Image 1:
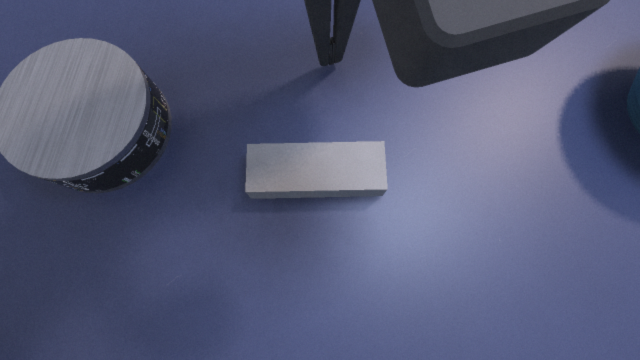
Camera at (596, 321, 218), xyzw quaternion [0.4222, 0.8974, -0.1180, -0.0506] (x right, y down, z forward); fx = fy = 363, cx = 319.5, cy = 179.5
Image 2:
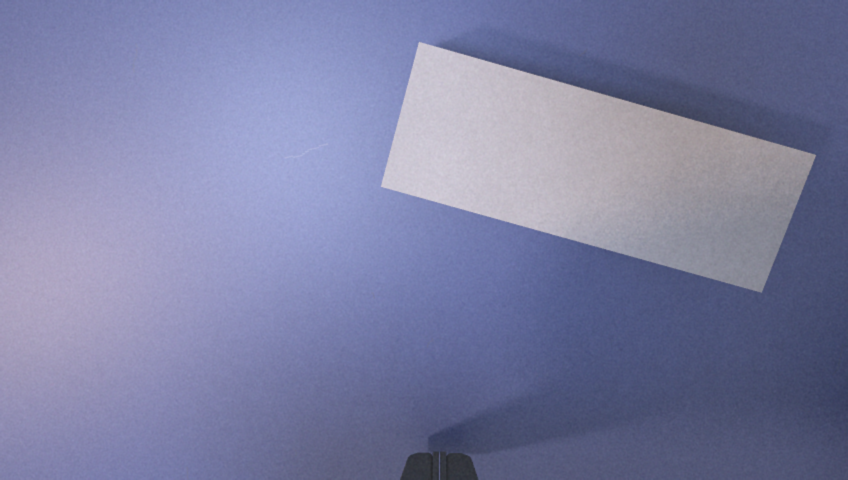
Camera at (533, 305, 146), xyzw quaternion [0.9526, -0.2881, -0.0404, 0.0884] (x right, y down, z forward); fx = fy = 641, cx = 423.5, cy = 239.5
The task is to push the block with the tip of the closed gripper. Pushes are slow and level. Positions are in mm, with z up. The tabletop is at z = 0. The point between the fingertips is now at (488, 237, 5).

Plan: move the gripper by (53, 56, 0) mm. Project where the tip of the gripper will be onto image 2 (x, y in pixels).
(500, 138)

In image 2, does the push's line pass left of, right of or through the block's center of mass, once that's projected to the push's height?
Left of it

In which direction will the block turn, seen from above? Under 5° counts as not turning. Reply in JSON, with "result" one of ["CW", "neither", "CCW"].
{"result": "CW"}
